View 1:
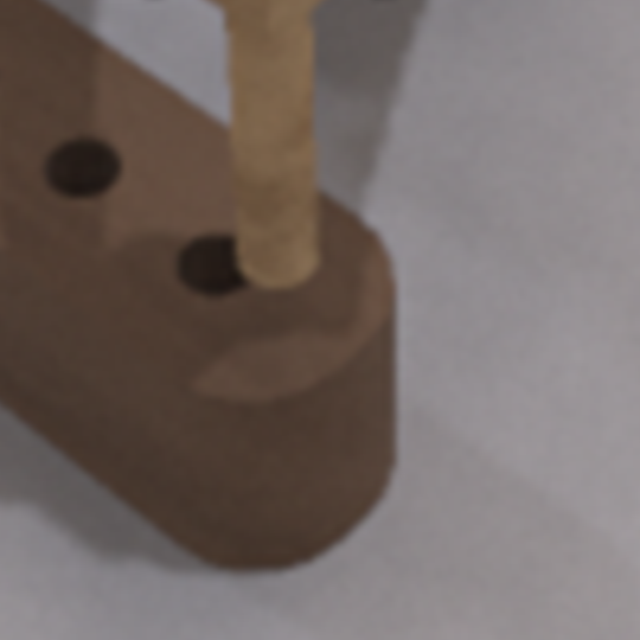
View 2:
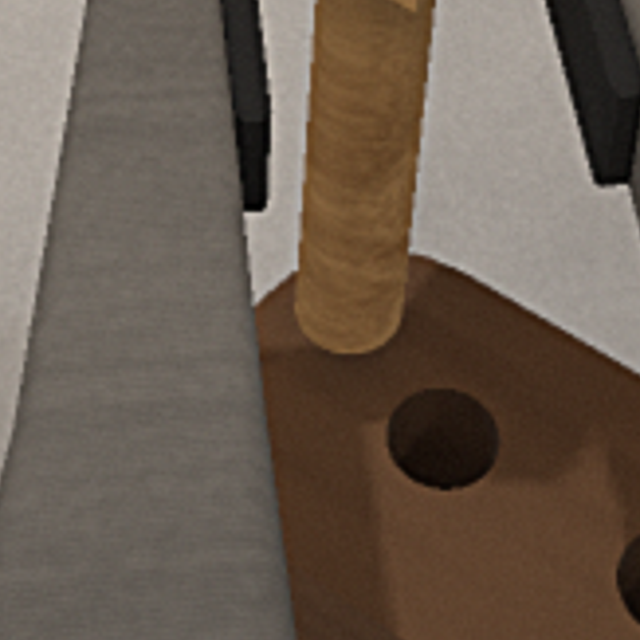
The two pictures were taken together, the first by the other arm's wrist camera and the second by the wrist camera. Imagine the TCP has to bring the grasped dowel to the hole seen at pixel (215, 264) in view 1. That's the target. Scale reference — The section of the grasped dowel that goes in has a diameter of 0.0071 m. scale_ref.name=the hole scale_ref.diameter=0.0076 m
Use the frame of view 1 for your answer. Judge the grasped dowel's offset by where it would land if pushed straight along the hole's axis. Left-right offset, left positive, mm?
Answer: -5.7 mm
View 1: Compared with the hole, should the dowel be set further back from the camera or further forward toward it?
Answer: Further back
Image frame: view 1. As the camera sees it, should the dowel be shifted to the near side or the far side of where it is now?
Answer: the far side
